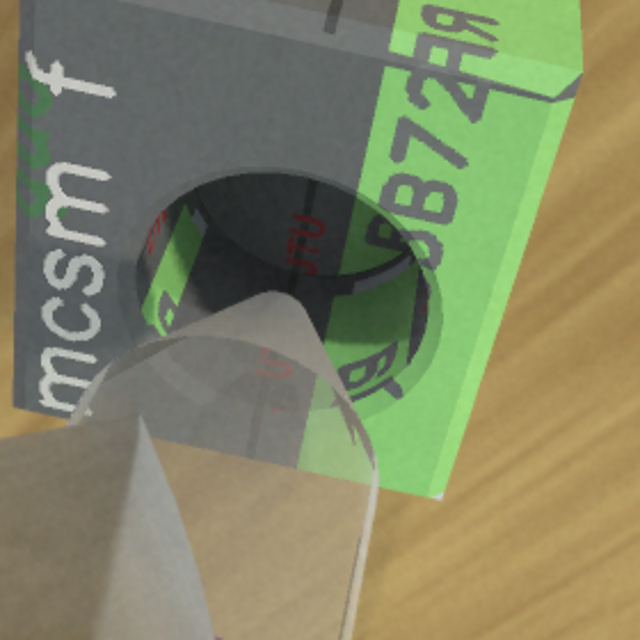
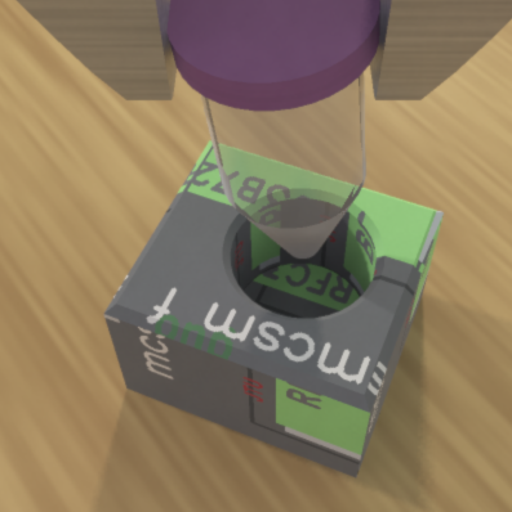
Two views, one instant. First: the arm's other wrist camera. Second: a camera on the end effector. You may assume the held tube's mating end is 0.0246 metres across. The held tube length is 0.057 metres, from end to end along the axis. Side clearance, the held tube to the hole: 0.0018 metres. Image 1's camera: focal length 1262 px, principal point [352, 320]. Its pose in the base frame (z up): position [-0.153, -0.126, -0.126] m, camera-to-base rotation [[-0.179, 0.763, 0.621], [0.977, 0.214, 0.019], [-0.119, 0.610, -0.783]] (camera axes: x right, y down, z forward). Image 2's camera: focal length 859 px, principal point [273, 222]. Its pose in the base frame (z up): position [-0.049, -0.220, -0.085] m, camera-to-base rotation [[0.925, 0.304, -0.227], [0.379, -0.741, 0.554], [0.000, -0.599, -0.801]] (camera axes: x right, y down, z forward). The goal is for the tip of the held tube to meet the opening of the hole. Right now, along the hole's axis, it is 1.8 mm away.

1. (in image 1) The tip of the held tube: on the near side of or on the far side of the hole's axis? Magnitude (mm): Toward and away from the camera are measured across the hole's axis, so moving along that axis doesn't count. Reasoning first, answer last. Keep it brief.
Image 1: tip at [276, 320], hole at [278, 309]
Image 2: tip at [303, 245], hole at [303, 251]
Let g be the gap along the axis, d the offset away from image 1's camera, and s the offset to the right in image 1
s ≈ 0.0 mm
In image 1 it looks 1.1 mm out along the axis: 0.63 g + 0.78 d = 1.1
In image 2 it looks 1.1 mm out along the axis: 0.57 g - 0.31 d + 0.76 s = 1.1
Solving: g = 1.9 mm, d = -0.1 mm
Final answer: near side, 0.1 mm
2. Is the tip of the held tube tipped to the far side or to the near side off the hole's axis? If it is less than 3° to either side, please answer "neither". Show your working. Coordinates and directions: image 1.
Tip at [276, 320]
30 mm back along its center line: [198, 536]
If it were straight, that would be at [209, 566]
The difference has a component of 25.3 px to the near side
At about 8.92 px/mm, that's 25.3 / 8.92 = 2.8 mm
Its back end leans asin(2.8 / 30) = 5° that way, so its tip points to the far side
Final answer: far side
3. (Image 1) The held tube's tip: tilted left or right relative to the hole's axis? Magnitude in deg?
right, 2°
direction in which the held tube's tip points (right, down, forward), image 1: [0.14, -0.52, 0.84]
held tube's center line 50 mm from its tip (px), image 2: [276, 44]
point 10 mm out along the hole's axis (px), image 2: [305, 219]
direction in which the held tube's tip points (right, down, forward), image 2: [0.10, 0.60, 0.80]
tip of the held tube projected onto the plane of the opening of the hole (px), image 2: [303, 250]
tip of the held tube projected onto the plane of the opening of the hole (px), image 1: [279, 308]
